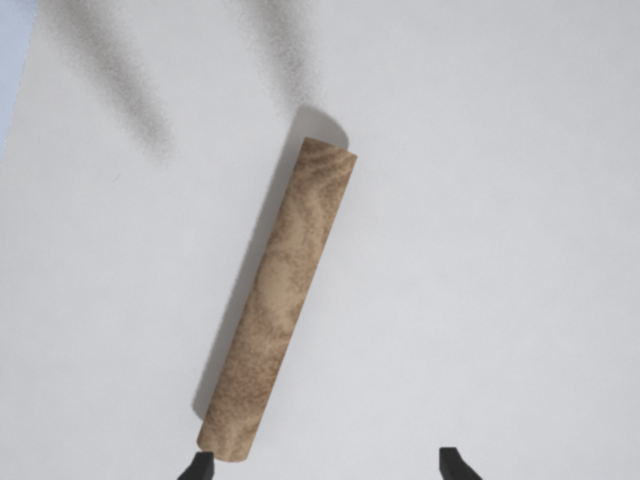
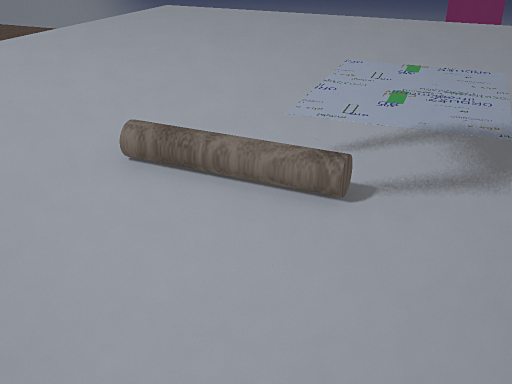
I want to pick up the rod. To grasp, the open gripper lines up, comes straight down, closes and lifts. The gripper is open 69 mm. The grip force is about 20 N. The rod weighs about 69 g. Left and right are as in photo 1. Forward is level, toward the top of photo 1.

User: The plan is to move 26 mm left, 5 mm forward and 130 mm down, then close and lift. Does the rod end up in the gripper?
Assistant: Yes.
